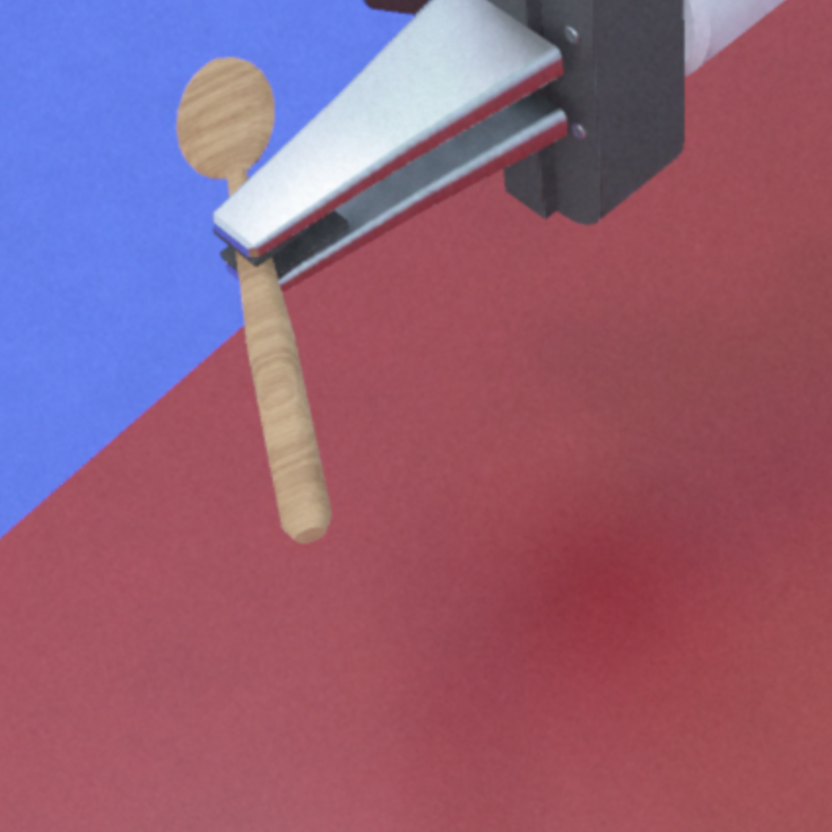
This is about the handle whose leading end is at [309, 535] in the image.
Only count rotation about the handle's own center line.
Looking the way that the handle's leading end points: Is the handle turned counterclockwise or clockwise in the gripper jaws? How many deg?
clockwise, 17 deg
